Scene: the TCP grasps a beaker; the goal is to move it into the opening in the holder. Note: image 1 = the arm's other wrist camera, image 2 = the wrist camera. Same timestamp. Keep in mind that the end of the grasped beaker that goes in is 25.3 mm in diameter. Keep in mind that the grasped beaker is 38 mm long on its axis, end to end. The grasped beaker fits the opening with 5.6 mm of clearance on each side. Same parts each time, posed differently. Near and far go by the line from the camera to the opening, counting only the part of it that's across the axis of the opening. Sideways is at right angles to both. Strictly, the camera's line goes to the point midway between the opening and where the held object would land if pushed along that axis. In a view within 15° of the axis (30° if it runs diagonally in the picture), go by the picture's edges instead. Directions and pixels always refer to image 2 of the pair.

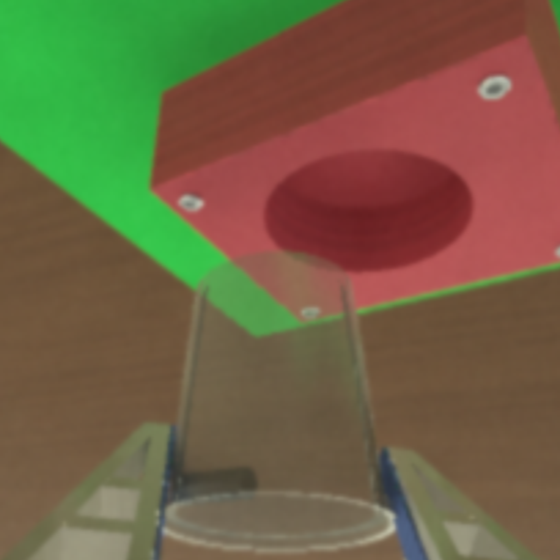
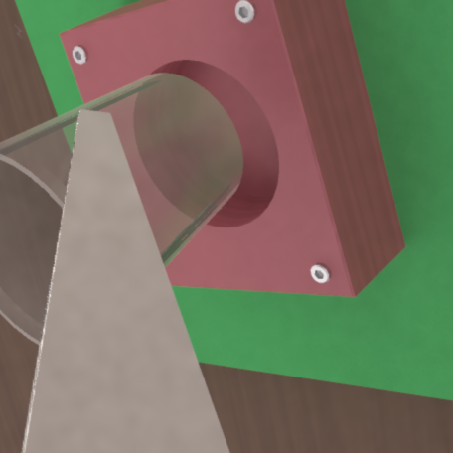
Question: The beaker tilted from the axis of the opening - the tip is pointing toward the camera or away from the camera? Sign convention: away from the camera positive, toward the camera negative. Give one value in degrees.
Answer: -2
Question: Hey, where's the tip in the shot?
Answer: (181, 142)
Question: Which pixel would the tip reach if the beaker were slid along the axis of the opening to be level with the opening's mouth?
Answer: (252, 99)
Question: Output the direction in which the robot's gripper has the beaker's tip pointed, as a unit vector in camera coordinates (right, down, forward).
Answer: [0.66, -0.51, 0.55]

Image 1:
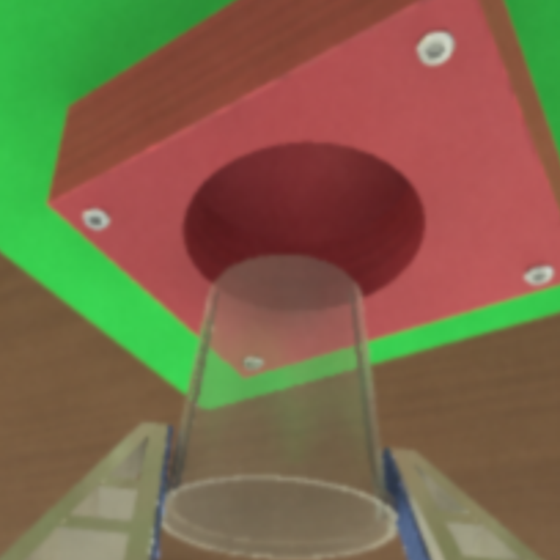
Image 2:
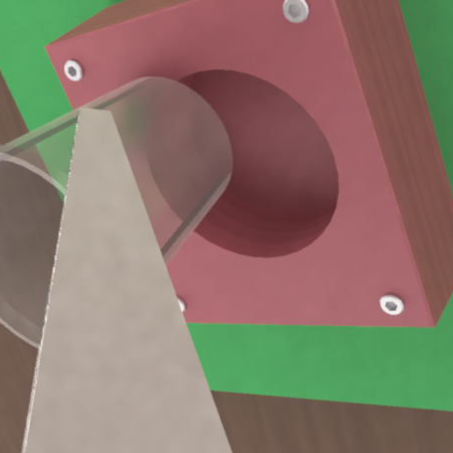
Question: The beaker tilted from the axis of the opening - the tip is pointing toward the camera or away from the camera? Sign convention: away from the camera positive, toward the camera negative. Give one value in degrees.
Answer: -1
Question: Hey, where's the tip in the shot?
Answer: (168, 144)
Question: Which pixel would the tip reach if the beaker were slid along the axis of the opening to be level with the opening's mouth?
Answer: (178, 135)
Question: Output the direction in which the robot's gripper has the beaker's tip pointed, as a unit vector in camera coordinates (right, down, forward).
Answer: [0.59, -0.51, 0.63]

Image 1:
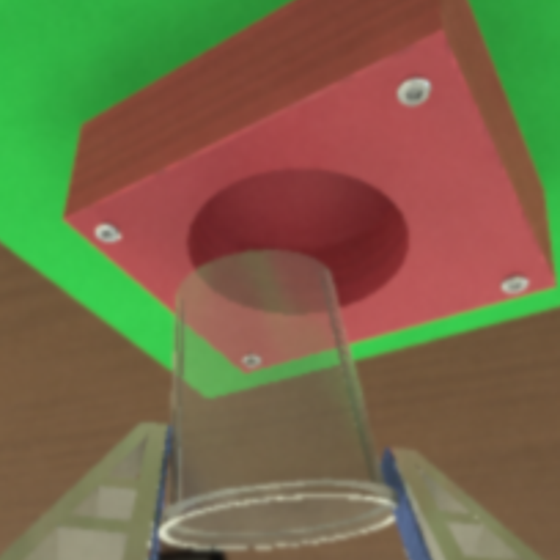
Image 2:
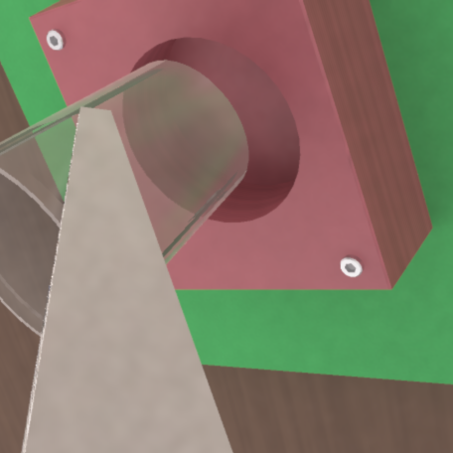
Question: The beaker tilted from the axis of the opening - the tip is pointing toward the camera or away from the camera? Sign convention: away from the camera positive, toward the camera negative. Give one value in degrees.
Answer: -11
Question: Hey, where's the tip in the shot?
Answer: (187, 129)
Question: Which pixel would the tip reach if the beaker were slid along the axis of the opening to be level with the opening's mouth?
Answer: (215, 105)
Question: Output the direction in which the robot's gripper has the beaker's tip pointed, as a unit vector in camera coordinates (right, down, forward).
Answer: [0.68, -0.56, 0.46]

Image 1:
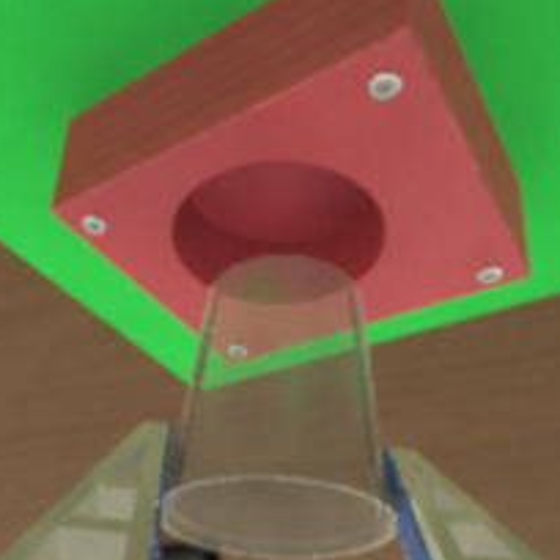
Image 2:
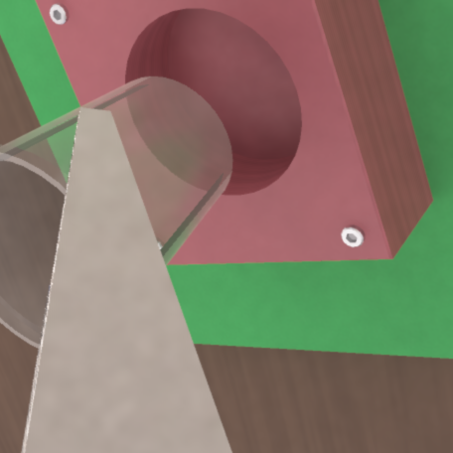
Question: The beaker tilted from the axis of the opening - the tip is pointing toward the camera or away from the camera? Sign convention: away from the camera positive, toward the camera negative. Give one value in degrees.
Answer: 0
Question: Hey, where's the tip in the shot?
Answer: (168, 144)
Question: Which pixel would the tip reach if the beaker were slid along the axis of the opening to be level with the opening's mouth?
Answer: (205, 114)
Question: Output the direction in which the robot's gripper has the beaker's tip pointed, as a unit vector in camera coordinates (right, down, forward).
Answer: [0.58, -0.51, 0.63]
